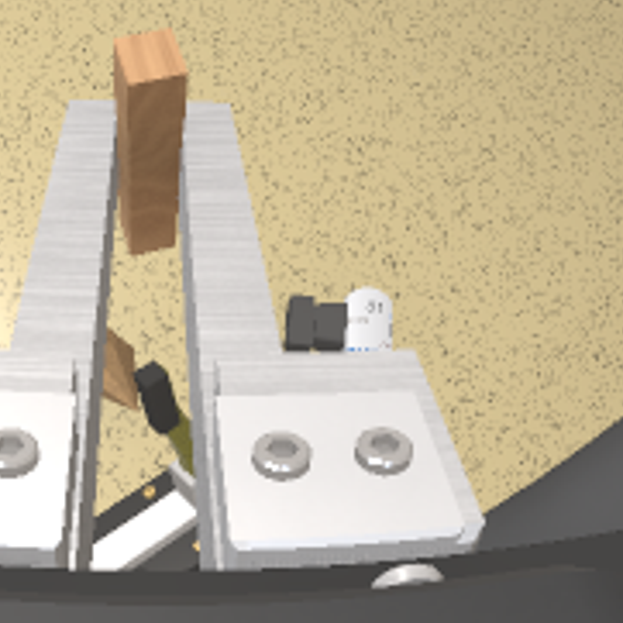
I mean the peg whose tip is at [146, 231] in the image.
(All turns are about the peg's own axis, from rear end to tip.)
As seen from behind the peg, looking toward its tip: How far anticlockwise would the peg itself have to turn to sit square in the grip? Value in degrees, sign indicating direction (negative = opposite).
-16
